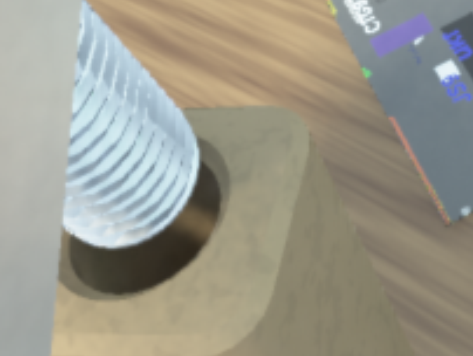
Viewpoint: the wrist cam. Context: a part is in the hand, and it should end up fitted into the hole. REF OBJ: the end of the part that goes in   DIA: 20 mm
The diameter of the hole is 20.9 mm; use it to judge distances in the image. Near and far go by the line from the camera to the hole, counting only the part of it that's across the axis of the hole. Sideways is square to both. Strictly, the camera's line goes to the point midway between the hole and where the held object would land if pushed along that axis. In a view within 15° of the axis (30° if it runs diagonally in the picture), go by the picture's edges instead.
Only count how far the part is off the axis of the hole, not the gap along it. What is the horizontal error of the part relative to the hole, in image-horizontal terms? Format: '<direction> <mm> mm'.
right 1 mm

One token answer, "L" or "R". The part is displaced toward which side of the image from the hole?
R

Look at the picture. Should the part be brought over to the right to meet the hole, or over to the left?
left

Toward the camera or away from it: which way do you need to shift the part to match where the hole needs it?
Toward

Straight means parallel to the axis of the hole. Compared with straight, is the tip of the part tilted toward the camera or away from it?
The tip is tilted 15° away from the camera.

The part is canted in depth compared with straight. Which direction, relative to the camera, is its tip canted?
Away from the camera
